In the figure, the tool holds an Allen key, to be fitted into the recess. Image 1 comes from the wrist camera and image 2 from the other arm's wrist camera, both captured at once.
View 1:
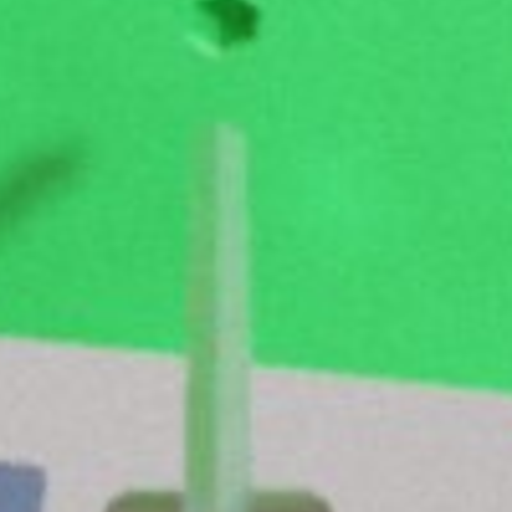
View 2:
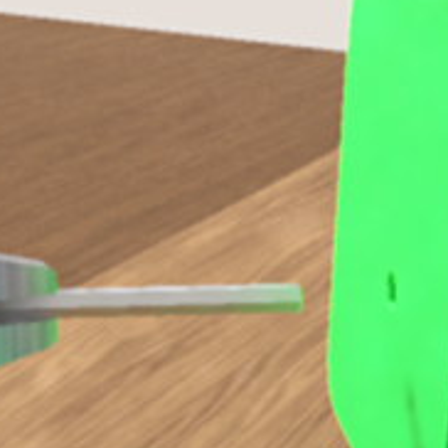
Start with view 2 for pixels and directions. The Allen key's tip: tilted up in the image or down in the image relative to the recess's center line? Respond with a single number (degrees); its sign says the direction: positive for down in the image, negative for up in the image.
0
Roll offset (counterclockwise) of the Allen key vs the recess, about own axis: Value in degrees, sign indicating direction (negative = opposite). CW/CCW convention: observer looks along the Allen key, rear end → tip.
8
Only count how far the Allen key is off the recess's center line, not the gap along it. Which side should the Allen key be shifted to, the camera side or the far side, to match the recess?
The far side, 2 mm.
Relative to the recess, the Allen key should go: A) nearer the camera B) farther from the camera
B
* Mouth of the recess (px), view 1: (223, 23)
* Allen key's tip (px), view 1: (218, 145)
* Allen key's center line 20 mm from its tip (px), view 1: (218, 319)
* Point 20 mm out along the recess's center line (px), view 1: (223, 167)
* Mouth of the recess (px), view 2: (391, 290)
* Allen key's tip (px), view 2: (299, 297)
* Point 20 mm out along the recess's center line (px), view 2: (262, 293)
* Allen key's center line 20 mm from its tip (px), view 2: (168, 301)
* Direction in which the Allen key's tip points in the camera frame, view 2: [1.00, -0.03, 0.09]
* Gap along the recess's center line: 15 mm
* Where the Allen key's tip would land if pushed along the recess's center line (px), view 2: (393, 295)
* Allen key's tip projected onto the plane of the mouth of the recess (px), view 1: (218, 42)
